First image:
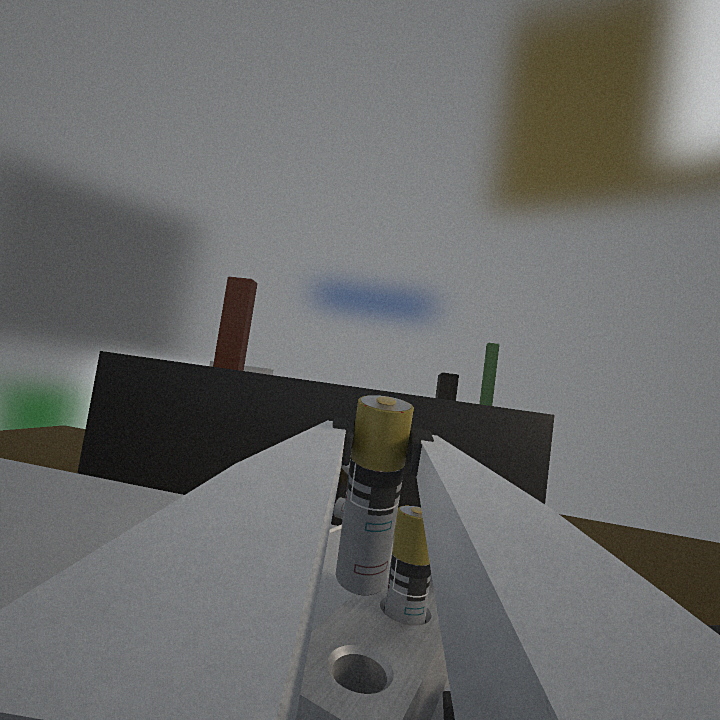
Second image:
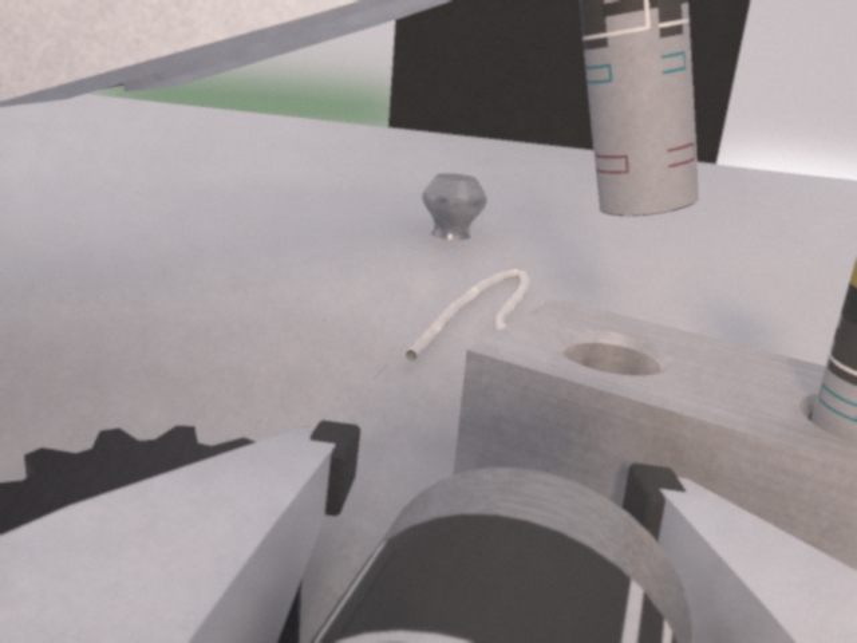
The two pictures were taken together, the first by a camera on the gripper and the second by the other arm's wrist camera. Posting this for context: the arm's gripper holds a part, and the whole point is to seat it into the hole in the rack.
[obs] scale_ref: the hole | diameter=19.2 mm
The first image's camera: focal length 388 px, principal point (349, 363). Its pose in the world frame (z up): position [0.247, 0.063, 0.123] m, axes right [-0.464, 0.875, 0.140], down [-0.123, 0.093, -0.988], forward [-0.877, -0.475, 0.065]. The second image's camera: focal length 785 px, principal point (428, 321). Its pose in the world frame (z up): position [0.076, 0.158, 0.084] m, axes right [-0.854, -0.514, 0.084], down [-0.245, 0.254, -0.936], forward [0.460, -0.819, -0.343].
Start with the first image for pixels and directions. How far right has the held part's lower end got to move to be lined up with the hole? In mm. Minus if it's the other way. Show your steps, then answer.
Bottom at (360, 576), hole at (360, 667)
Gap along the axis ≈ 28.9 mm
Pushed straight in, it lands at (349, 660)
Its miss has a component of 11.7 px left
Scale that way ≈ 2.89 px/mm
Offset = 11.7 / 2.89 = 4.0 mm
So: +4.0
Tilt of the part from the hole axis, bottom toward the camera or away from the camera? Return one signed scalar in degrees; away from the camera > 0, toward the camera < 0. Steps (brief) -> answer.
If it were straight, the part would be seen about 65° from end-on
It's seen about 51° from end-on
Its upper end leans 65 - 51 = 14° toward the camera, so its bottom points away from the camera
So: +14
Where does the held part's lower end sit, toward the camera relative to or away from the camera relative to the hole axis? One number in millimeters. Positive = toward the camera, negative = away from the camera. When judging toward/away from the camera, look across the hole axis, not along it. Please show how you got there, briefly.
The first image: bottom at (360, 576), hole at (360, 667)
The second image: bottom at (648, 205), hole at (613, 351)
Let g be the gap along the axis, d the offset away from the first image's camera, and s the offset to the right in the first image
s ≈ -4.0 mm
In the first image it looks 25.2 mm out along the axis: 0.83 g + 0.56 d + 0.01 s = 25.2
In the second image it looks 1.6 mm across the axis (right is positive): 0.99 d + 0.12 s = 1.6
Solving: g = 29.0 mm, d = 2.1 mm
So: -2.1
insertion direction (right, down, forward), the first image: [-0.14, 0.99, -0.06]
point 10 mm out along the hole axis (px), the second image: (621, 304)
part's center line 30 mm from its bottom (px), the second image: (635, 41)
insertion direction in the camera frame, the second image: [-0.08, 0.94, 0.34]
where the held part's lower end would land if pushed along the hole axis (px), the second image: (622, 345)
